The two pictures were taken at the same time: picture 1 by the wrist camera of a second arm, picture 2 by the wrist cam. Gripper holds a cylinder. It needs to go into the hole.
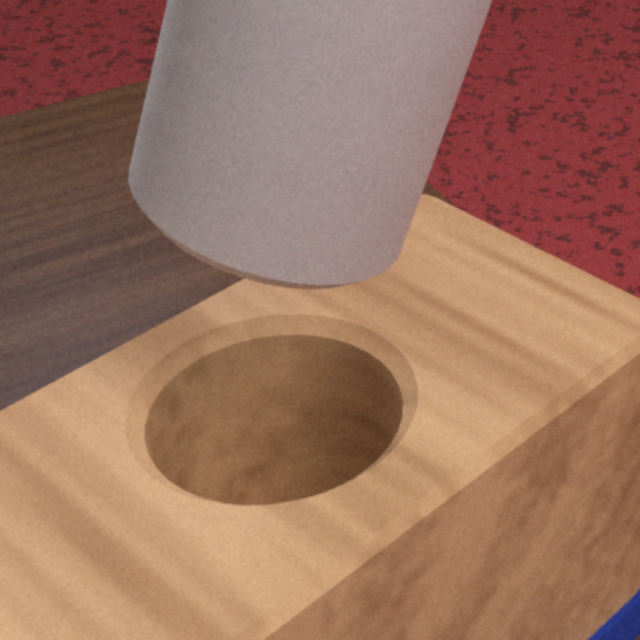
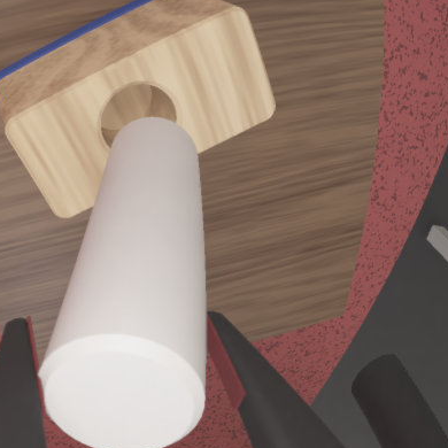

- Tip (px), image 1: (265, 219)
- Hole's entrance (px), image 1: (273, 401)
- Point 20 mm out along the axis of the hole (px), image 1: (252, 270)
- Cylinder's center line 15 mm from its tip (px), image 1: (299, 104)
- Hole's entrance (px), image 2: (141, 124)
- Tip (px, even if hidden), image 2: (154, 157)
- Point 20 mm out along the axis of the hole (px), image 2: (158, 144)
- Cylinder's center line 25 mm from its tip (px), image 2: (151, 187)
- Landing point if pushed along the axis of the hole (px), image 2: (133, 130)
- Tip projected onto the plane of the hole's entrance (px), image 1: (290, 382)
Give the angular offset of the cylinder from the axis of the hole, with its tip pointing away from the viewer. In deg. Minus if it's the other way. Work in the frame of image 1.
-1
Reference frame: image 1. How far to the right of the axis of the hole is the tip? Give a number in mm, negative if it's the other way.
2.4
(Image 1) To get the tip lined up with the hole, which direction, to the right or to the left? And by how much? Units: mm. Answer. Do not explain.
2.4 mm left
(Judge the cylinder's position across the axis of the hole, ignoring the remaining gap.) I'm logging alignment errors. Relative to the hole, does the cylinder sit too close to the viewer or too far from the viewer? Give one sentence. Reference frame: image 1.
It sits too far from the viewer.
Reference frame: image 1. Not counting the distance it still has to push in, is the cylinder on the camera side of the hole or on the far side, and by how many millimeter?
On the far side, 3.2 mm.
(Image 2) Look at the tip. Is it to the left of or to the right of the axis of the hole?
Left
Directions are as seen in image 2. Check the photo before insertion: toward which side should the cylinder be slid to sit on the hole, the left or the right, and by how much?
The right, 2.5 mm
